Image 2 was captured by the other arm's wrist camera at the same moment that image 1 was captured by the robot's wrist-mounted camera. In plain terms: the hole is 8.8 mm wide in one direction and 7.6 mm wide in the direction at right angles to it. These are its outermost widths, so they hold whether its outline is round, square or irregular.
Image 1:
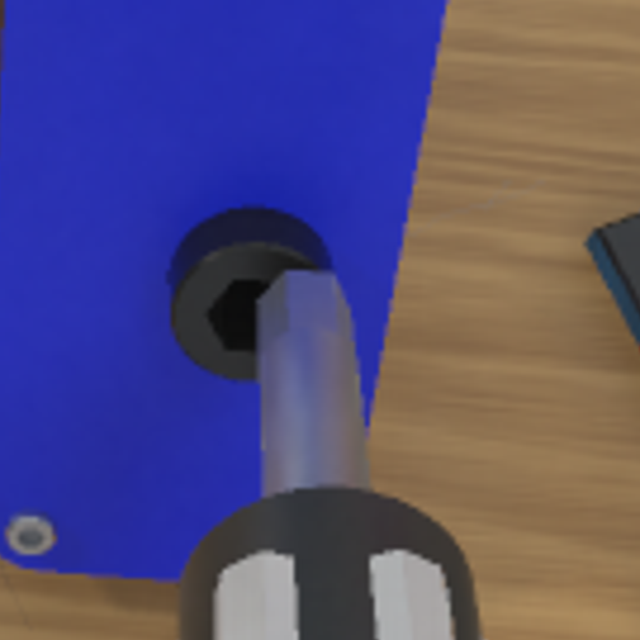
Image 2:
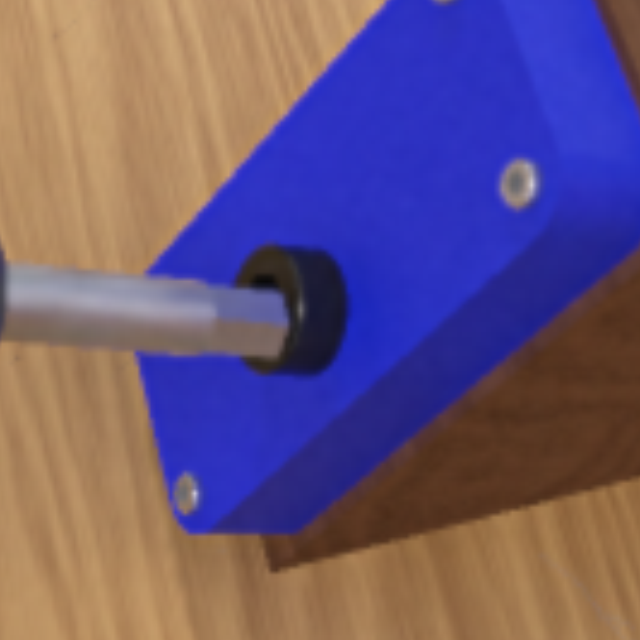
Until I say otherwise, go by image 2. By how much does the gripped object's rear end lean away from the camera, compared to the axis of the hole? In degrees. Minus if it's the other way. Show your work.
If it were straight, the gripped object would be seen about 56° from end-on
It's seen about 57° from end-on
Its rear end leans 57 - 56 = 1° further from the camera, so its tip points nearer to the camera
Final answer: 1

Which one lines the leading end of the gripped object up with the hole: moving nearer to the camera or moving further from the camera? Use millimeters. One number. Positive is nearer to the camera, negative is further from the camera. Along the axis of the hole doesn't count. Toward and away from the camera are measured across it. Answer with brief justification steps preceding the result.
Image 2: tip at (272,325), hole at (262,308)
Image 1: tip at (303,302), hole at (254,316)
Let g be the gap along the axis, d the offset away from image 2's camera, and s the offset downward in image 2
s ≈ 1.8 mm
In image 2 it looks -1.3 mm out along the axis: 0.83 g + 0.55 d = -1.3
In image 1 it looks 4.4 mm across the axis (right is positive): -0.68 d + 0.73 s = 4.4
Solving: g = 1.4 mm, d = -4.5 mm
Final answer: -4.5
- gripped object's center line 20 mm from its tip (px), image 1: (313,441)
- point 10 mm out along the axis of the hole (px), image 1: (259,382)
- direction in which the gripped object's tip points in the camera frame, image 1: [0.04, -0.54, 0.84]
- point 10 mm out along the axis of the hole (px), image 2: (187,303)
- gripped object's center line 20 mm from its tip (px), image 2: (114,311)
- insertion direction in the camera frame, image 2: [0.83, 0.09, 0.55]
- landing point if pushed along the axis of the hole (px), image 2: (284,326)
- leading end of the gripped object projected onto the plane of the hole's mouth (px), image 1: (302,293)

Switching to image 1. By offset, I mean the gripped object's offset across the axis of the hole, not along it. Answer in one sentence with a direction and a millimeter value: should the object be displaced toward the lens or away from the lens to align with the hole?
It should be displaced 2.0 mm away from the lens.

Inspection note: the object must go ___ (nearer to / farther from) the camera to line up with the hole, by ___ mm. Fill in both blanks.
Farther from, 2.0 mm
